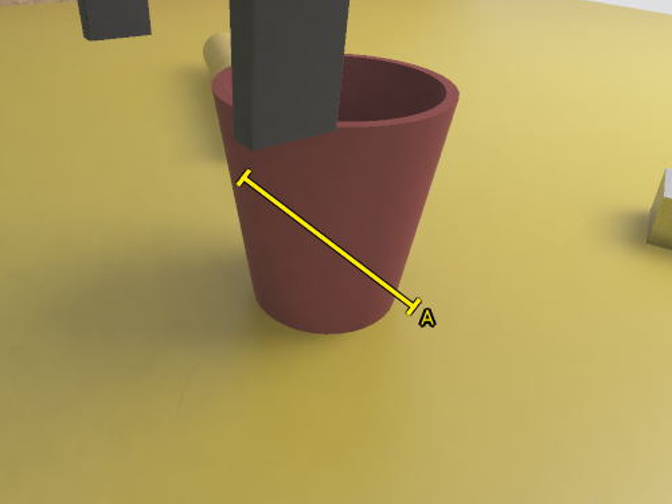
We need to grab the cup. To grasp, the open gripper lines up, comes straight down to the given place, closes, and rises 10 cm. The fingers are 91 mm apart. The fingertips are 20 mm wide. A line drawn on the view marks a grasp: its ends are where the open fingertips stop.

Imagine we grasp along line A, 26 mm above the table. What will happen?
It's held firmly, and lifts cleanly.
